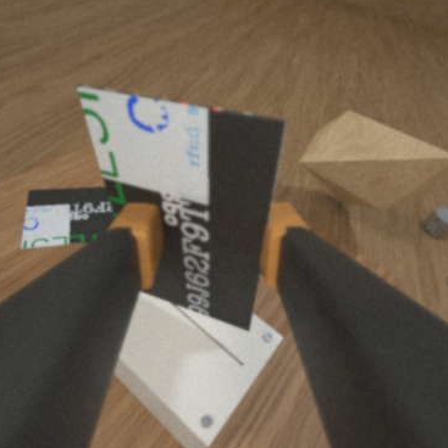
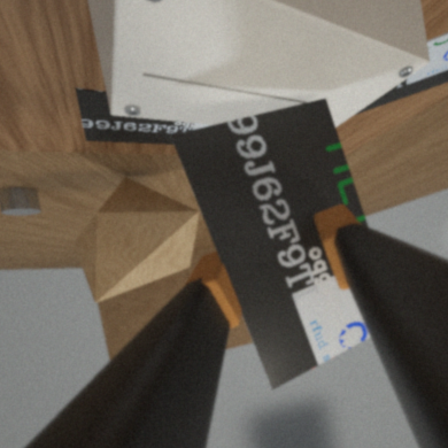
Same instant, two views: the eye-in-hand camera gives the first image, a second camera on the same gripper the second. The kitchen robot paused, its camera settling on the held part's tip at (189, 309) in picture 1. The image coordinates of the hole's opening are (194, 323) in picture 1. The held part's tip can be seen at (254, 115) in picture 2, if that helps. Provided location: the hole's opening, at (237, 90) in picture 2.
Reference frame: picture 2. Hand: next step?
Tilt the held part's rear end 10 degrees left and 4 degrees toward the camera, pivoting on its leading end. Turn it 16 degrees clockwise, as seen from its rear end. Shift the held part 3.6 mm left and 2.2 mm toward the camera. Then slide it straight in.
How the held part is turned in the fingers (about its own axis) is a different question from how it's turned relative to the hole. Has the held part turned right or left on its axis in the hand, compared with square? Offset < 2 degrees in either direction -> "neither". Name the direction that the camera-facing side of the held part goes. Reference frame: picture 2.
Right
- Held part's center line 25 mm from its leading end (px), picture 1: (186, 271)
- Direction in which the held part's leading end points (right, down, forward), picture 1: [-0.02, 0.72, 0.69]
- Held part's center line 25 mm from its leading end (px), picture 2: (281, 189)
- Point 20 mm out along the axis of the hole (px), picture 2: (249, 154)
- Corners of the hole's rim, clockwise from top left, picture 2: (147, 73), (304, 101), (302, 103), (146, 76)
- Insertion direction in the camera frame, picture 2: [-0.18, -0.98, -0.04]
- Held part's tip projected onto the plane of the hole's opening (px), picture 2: (249, 92)
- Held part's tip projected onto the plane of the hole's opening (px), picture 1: (187, 316)
